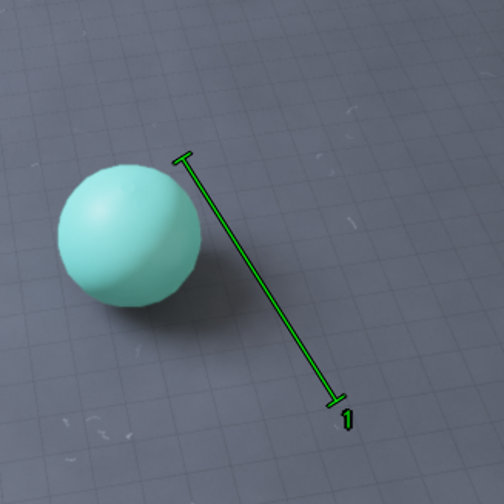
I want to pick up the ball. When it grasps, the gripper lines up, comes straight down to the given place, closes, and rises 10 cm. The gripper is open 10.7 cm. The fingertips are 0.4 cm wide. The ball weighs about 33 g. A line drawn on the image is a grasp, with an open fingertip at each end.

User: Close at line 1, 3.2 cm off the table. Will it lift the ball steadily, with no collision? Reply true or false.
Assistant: false
